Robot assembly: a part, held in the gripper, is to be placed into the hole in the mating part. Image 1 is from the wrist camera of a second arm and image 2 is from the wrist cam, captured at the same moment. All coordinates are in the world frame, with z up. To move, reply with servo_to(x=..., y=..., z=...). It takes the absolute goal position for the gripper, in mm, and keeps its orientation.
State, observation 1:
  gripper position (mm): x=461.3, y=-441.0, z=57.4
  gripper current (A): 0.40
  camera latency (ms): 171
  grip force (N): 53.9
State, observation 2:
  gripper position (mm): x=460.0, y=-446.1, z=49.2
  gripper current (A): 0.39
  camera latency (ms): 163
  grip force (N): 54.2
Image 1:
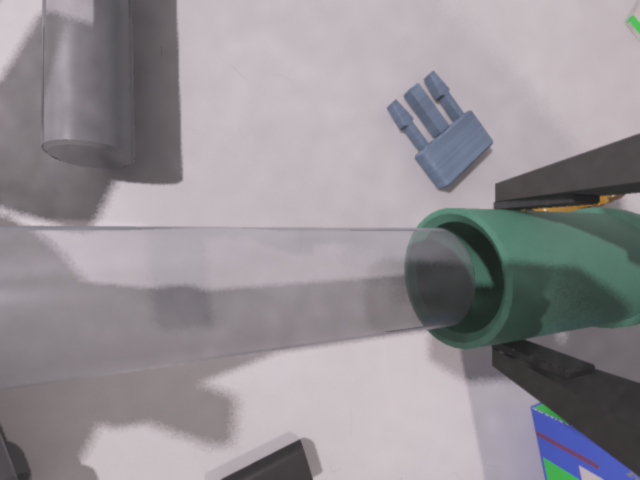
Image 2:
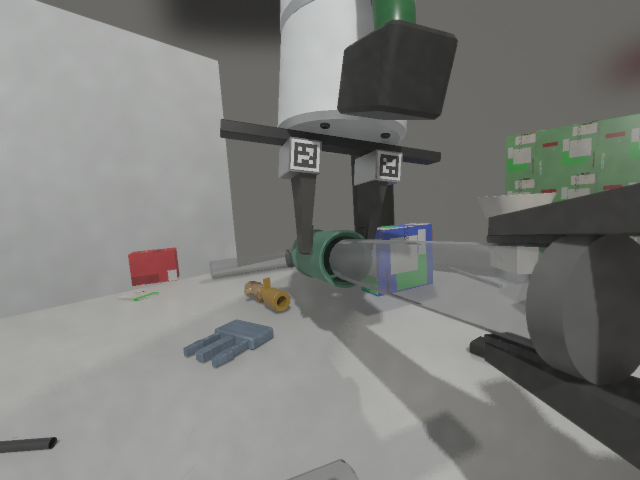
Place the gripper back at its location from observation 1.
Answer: servo_to(x=461.3, y=-441.0, z=57.4)
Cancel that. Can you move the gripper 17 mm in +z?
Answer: servo_to(x=460.0, y=-446.1, z=66.2)
